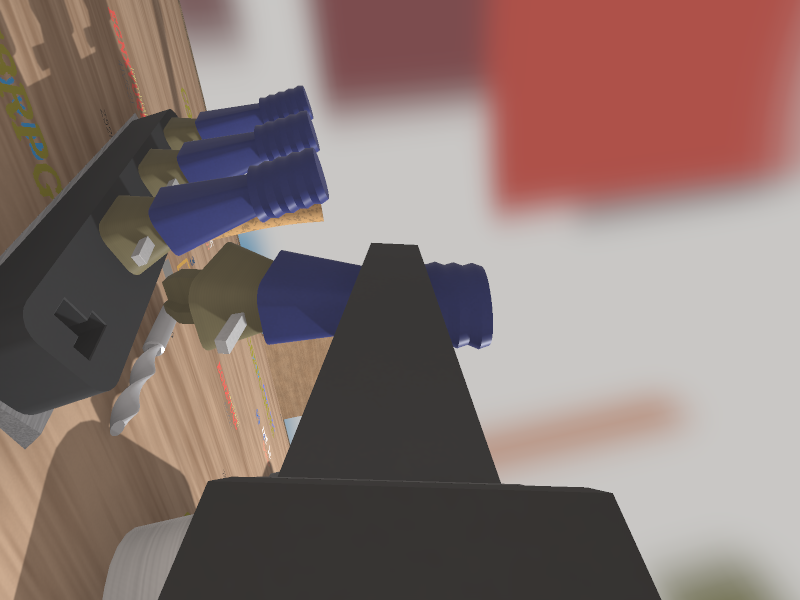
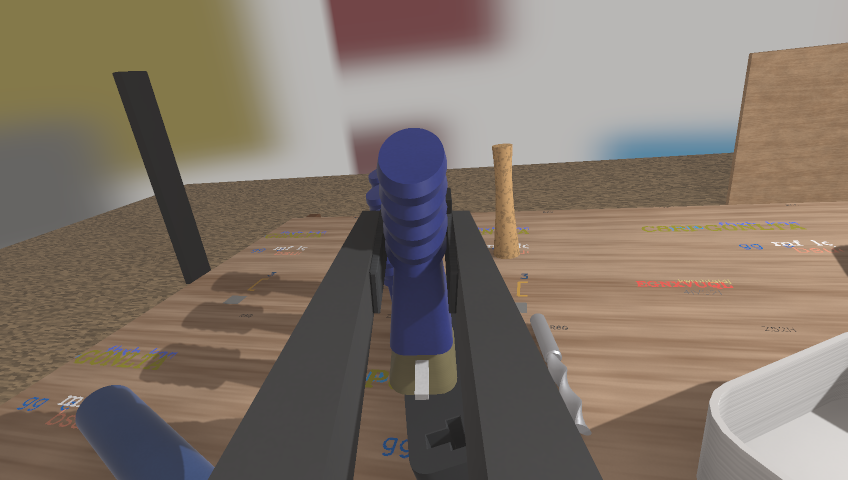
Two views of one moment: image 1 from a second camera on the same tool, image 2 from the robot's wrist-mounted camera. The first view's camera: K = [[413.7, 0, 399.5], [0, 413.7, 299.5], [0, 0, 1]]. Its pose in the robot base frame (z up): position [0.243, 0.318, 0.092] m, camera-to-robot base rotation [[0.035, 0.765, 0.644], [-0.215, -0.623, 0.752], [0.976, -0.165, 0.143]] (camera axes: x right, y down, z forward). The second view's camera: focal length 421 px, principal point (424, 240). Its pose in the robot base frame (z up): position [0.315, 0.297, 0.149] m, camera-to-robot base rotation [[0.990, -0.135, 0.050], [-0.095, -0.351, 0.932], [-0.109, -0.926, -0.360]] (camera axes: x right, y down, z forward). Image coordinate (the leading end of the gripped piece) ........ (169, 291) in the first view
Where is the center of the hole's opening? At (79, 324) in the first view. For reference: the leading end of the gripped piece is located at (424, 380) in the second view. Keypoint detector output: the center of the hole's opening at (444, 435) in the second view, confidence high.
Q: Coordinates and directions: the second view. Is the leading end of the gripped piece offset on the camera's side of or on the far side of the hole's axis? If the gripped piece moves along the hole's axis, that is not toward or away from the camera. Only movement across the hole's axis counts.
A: Far side
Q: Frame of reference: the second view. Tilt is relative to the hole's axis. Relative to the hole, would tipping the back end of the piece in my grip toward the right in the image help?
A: No
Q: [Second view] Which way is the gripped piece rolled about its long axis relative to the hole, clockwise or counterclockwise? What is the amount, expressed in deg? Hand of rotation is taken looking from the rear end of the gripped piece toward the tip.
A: 8.0 deg clockwise
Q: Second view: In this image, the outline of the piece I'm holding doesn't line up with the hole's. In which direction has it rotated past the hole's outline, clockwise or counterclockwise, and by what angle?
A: Clockwise, 8.0°.
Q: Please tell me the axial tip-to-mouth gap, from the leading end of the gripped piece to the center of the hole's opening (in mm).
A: 25.9
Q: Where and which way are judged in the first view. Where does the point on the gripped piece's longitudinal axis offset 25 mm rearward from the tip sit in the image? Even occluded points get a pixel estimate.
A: (254, 294)
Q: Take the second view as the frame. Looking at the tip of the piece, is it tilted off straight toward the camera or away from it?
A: Away
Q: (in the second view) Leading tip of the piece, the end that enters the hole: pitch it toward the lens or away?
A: Toward the lens
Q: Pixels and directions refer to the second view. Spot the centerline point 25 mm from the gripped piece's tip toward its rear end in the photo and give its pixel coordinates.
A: (422, 335)
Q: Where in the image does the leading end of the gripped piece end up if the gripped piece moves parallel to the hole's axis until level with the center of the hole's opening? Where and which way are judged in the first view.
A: (83, 319)
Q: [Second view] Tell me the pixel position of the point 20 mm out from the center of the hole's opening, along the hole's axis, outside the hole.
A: (429, 397)
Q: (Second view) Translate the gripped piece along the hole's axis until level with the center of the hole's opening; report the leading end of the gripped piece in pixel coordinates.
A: (444, 430)
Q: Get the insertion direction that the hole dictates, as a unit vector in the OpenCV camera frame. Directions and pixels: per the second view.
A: [0.30, 0.88, 0.36]
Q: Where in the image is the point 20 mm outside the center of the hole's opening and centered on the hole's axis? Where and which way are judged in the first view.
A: (147, 302)
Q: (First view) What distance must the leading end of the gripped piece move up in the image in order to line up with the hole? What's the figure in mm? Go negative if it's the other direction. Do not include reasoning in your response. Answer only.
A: -1.0
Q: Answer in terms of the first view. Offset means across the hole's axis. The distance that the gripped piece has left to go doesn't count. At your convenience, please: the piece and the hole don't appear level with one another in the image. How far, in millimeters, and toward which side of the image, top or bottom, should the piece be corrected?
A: Toward the bottom, 1.0 mm
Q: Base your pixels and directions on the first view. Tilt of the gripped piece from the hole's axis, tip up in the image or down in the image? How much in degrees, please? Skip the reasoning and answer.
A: 19.3 deg up
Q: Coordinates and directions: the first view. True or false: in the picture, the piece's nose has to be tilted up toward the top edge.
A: False
